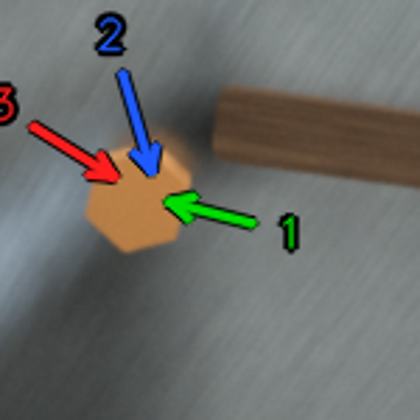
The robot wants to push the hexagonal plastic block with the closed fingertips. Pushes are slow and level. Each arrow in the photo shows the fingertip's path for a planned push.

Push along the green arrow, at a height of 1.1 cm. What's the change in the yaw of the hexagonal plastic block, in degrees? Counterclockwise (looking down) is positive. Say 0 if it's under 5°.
0
